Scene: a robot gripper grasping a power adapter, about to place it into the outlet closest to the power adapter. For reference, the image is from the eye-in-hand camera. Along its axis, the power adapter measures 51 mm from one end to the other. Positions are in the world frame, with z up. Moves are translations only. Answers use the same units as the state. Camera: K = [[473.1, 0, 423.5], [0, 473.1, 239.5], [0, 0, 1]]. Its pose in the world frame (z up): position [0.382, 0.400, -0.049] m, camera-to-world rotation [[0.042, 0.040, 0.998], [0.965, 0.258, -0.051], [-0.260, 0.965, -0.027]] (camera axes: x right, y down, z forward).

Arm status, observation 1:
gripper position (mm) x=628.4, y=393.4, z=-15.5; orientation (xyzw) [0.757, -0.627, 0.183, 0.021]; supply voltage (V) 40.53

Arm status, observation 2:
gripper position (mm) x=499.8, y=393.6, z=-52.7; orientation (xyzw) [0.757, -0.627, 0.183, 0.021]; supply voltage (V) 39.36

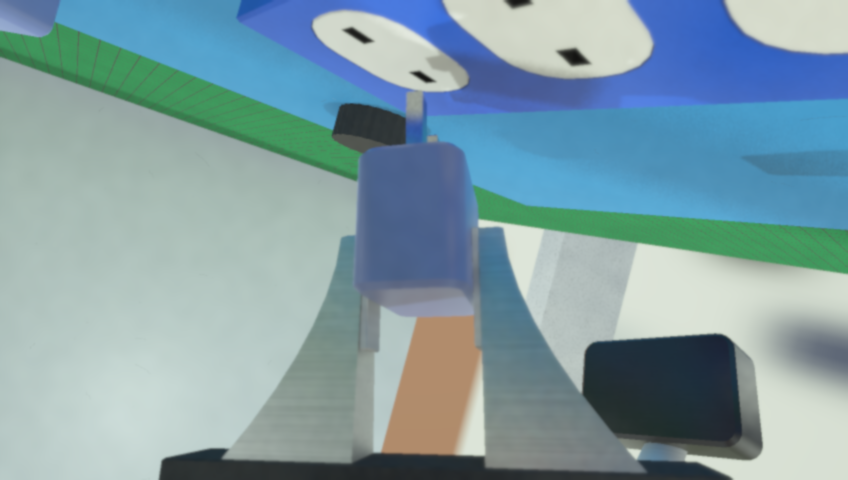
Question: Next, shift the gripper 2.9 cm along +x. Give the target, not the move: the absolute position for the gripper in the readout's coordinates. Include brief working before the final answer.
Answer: Now at x=499.8, y=393.6, z=-52.7
Move by x=29.0, y=0.0, z=0.0
x: 499.8 + 29.0 = 528.8
y: 393.6 + 0.0 = 393.6
z: -52.7 + 0.0 = -52.7
Answer: x=528.8, y=393.6, z=-52.7
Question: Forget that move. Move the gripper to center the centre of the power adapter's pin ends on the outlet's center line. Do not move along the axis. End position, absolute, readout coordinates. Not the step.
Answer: x=488.7, y=382.8, z=-52.7
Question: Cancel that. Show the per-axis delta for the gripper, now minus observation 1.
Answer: x=-128.6, y=0.2, z=-37.2
